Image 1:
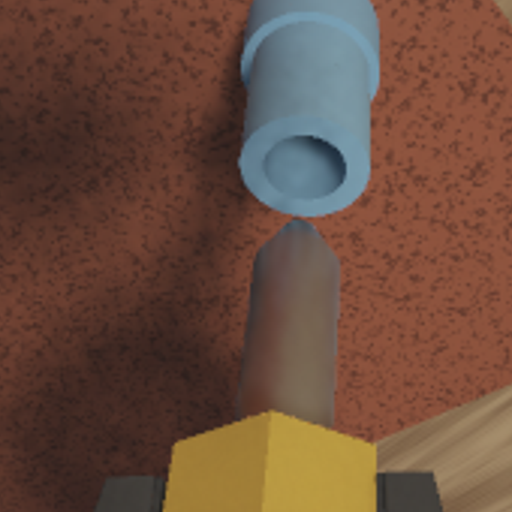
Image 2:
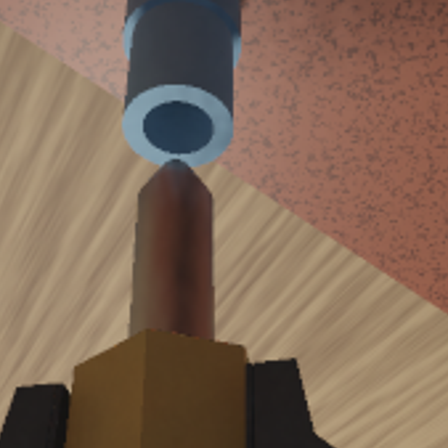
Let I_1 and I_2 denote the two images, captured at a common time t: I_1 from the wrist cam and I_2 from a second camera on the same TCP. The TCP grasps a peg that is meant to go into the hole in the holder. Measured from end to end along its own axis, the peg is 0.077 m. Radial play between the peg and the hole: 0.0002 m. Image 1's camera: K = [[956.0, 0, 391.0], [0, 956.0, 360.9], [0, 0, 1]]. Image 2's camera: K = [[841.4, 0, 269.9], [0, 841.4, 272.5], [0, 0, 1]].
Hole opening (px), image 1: (305, 168)
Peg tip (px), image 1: (299, 231)
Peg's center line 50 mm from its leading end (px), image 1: (279, 479)
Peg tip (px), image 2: (176, 169)
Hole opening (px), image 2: (178, 128)
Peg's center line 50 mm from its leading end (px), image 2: (170, 386)
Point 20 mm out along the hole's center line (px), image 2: (175, 197)
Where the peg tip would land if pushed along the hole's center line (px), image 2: (178, 121)
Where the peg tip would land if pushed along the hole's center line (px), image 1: (303, 176)
